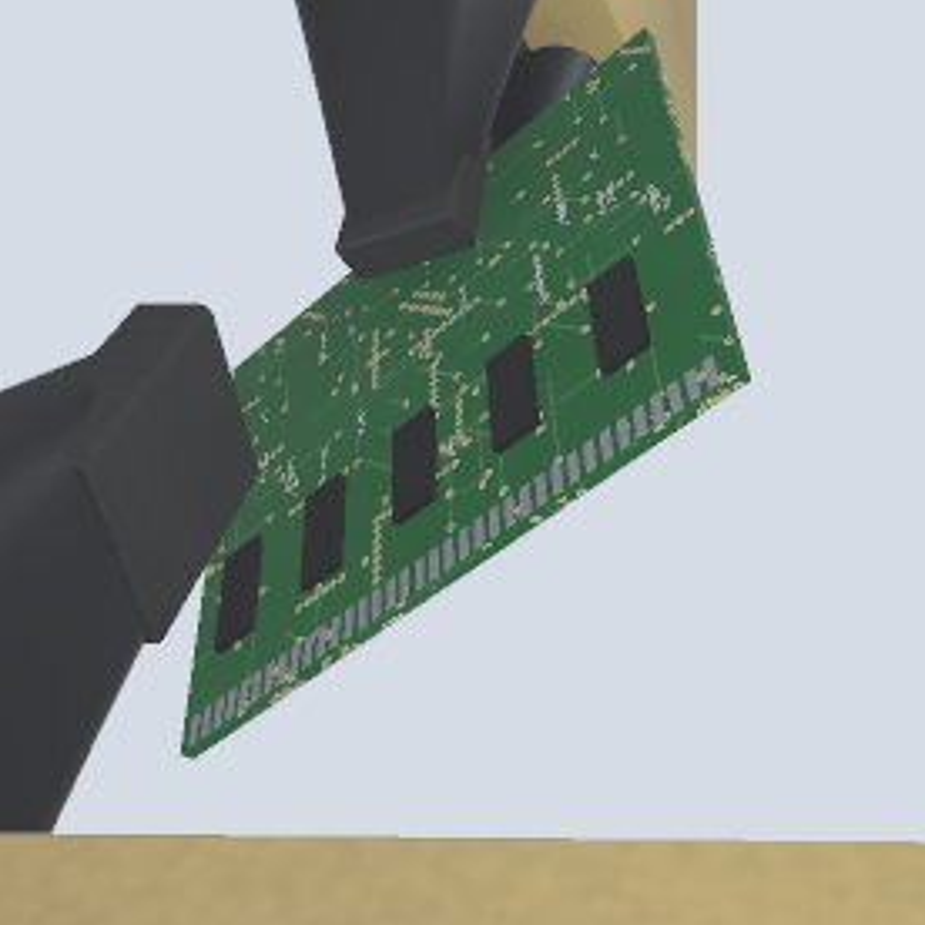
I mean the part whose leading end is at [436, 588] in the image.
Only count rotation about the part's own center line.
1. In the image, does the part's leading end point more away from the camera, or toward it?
toward
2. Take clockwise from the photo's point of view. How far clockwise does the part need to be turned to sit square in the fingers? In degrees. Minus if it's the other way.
+16
